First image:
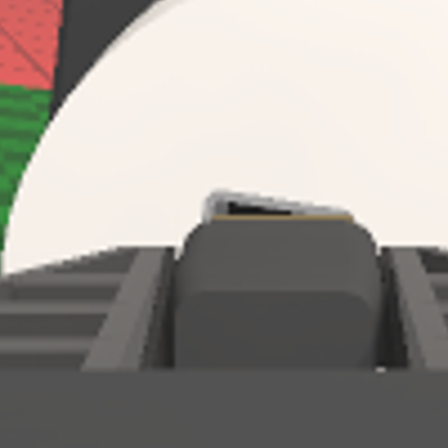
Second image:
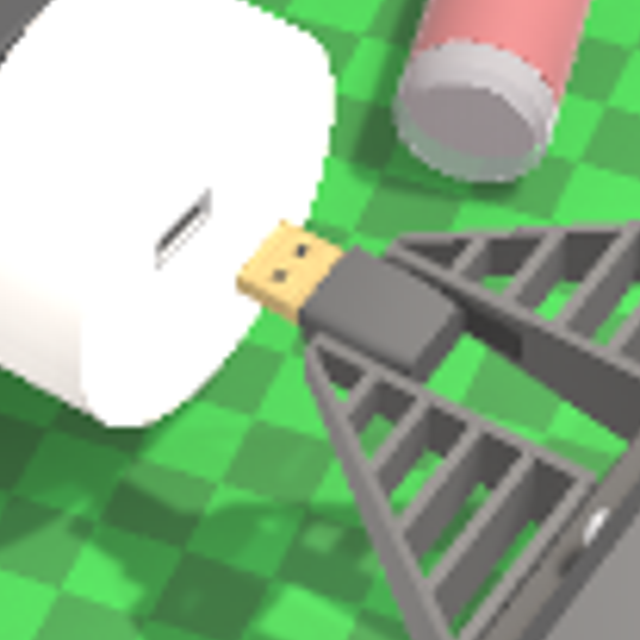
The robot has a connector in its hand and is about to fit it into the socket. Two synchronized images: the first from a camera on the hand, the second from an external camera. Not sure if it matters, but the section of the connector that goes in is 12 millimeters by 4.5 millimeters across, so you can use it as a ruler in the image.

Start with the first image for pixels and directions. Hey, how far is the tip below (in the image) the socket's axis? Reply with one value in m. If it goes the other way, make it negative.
-0.0030
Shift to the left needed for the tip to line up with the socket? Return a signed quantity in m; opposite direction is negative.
0.0004
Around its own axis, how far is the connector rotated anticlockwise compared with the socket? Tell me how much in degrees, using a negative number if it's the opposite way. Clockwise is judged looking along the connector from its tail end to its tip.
10
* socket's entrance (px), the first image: (276, 235)
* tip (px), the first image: (282, 239)
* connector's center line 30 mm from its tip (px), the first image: (274, 346)
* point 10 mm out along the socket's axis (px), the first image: (277, 262)
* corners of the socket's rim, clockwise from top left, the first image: (214, 198), (347, 220), (337, 271), (206, 250)
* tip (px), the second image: (259, 254)
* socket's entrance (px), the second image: (183, 229)
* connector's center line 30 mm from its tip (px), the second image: (431, 348)
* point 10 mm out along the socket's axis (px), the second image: (239, 258)
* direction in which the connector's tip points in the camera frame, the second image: [-0.78, -0.42, 0.46]
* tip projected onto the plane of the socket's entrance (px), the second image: (182, 215)
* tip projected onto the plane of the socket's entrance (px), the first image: (281, 204)
